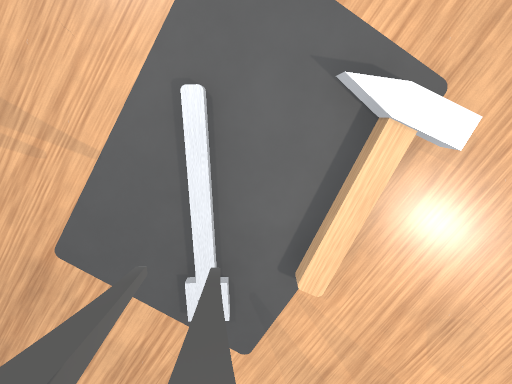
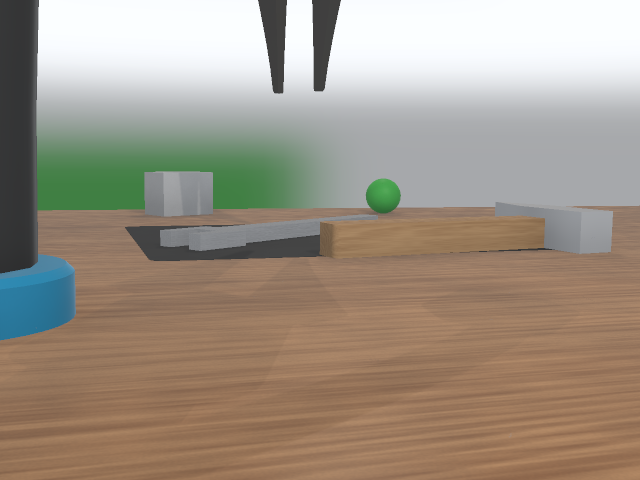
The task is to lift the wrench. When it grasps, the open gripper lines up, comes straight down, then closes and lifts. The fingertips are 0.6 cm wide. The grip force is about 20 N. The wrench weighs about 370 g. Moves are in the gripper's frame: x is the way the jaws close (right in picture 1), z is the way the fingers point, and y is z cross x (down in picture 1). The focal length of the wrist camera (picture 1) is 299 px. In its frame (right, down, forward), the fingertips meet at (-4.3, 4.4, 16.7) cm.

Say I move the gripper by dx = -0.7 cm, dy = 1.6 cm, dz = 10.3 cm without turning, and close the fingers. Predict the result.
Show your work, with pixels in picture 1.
Open fingertips: (183, 228) and (222, 229)
Their height above the table: 0.5 cm
Way in: clear.
The fingers overlap it by 0.5 cm from their tips.
Width at the pads: 1.7 cm
Once gripped, the pads press on it head-on.
Weight: about 370 g
Center of mass: (202, 223), 0.5 cm horizontally from the middle of where it's gripped
The pads can hold that.
Answer: It's held firmly, and lifts cleanly.

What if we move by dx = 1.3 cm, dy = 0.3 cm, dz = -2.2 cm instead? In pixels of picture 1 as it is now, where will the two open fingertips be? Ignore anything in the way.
(158, 299) and (231, 301)

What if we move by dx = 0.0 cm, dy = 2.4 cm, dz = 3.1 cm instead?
(166, 279) and (219, 280)

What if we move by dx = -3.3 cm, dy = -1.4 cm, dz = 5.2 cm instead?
(127, 214) and (177, 215)

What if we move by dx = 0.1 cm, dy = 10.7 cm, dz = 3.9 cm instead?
(178, 368) and (224, 369)

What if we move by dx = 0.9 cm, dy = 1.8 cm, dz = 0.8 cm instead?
(169, 290) and (229, 291)

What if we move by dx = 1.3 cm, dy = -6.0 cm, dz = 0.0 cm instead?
(163, 163) and (233, 164)

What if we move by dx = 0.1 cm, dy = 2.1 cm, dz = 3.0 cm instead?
(167, 275) and (221, 276)

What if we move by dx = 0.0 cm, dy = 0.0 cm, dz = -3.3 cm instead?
(120, 306) and (199, 308)
